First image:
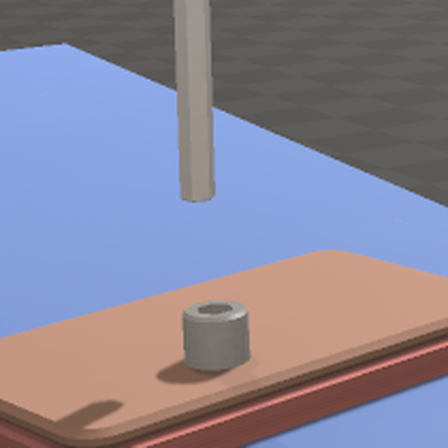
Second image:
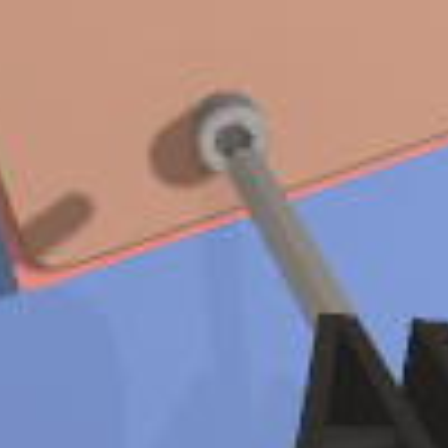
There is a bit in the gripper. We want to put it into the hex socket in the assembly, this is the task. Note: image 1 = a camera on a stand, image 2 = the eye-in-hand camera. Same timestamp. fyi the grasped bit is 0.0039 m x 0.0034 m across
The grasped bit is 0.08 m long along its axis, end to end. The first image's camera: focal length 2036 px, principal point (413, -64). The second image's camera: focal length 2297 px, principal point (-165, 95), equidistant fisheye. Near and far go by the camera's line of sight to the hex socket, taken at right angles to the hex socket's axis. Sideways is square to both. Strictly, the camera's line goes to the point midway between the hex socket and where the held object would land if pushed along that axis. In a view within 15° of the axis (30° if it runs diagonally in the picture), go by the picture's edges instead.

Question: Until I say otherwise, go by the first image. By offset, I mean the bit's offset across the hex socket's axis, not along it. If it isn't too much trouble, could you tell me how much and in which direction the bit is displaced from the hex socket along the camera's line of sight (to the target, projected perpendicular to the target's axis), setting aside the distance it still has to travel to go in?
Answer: 1 mm away from the camera
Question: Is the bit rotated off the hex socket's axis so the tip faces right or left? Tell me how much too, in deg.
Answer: left, 1.3 degrees
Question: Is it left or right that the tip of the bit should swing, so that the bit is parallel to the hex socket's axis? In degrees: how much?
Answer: right, 1.3 degrees
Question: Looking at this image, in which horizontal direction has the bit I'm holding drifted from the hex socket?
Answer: To the left.
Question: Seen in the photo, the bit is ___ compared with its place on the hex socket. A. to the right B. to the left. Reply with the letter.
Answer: B
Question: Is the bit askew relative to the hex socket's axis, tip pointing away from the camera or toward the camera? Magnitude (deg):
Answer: toward, 0.9 degrees
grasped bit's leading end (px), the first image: (197, 198)
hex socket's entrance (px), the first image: (214, 309)
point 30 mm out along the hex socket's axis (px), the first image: (200, 40)
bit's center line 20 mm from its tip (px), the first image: (192, 19)
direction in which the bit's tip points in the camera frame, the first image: [0.02, 1.00, 0.09]
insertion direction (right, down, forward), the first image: [0.04, 0.99, 0.11]
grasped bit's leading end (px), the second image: (244, 165)
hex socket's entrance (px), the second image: (233, 142)
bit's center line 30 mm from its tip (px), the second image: (307, 276)
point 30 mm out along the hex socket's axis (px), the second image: (282, 247)
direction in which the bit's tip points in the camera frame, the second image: [0.00, -0.27, 0.96]
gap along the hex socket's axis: 12 mm
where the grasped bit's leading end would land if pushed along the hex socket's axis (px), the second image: (226, 126)
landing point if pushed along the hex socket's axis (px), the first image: (203, 306)
